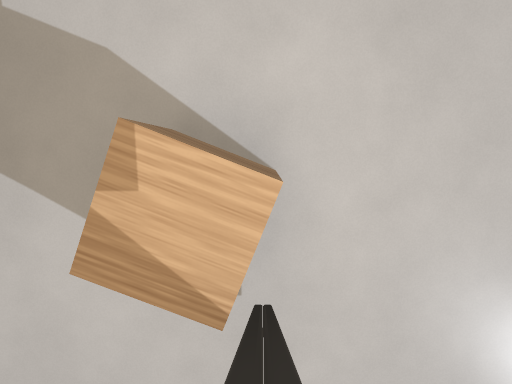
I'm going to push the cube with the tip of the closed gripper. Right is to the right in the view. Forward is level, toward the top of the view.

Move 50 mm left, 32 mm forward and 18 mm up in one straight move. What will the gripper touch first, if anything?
The cube

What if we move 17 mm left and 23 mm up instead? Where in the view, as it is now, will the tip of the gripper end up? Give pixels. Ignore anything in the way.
(215, 348)
